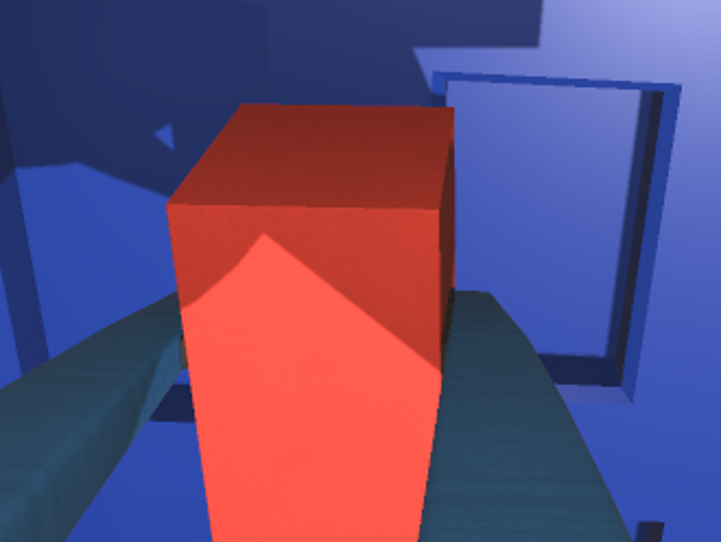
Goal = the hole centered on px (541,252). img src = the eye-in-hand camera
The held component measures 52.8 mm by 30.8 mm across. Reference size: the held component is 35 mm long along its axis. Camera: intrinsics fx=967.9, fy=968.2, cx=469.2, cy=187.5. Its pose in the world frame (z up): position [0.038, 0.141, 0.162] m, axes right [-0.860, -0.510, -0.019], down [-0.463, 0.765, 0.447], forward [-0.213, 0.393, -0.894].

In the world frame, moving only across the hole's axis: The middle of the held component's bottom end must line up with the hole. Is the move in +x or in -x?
-x
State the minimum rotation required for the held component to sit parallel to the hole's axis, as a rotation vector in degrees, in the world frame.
[-1, -2, 0]
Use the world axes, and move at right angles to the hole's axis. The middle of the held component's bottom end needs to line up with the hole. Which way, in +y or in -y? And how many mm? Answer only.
16 mm -y
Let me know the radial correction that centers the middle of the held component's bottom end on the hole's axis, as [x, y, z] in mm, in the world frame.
[-23.8, -16.2, 0.0]
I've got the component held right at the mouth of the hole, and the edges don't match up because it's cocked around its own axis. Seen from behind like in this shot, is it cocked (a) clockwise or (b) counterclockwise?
b
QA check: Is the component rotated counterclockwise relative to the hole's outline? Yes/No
Yes
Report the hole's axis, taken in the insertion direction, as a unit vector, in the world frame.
[0.00, 0.00, -1.00]
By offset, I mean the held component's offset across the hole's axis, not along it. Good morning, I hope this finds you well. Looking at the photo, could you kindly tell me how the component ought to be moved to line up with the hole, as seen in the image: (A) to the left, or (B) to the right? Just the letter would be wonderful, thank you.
B
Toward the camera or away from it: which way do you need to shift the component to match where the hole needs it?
Toward
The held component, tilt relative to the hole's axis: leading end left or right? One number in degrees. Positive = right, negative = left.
1.2
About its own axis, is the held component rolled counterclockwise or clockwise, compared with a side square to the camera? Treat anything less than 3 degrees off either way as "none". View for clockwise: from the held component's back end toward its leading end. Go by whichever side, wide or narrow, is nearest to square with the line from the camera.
counterclockwise
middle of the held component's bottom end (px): [356, 265]
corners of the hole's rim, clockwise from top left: [445, 85], [666, 96], [622, 394], [434, 385]
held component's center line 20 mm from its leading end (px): [335, 336]
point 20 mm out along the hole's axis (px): [547, 326]
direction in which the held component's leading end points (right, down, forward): [0.04, -0.41, 0.91]
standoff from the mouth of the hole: 1 mm
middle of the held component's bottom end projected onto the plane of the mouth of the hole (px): [357, 260]
